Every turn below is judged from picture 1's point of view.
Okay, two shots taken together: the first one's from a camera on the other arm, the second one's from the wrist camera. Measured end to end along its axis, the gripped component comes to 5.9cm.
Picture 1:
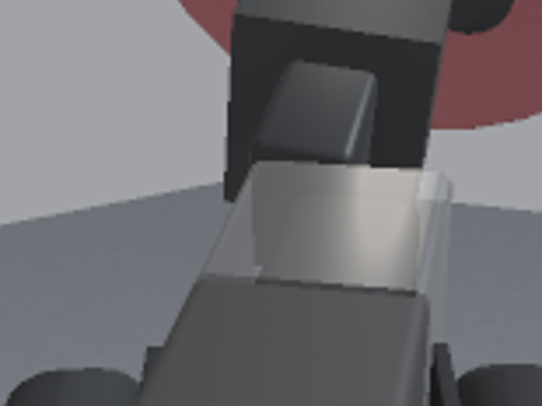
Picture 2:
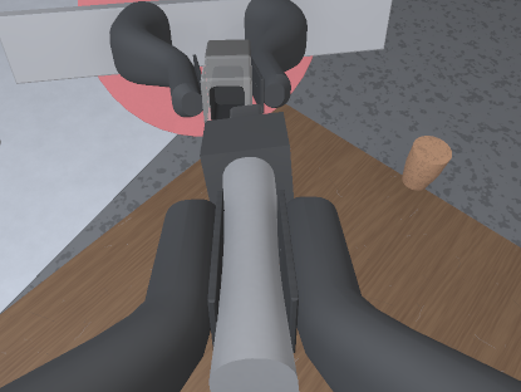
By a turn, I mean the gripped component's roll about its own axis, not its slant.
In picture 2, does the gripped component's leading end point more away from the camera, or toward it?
away
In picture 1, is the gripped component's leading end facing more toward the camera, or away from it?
toward
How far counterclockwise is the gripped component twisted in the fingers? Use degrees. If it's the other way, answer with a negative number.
-6
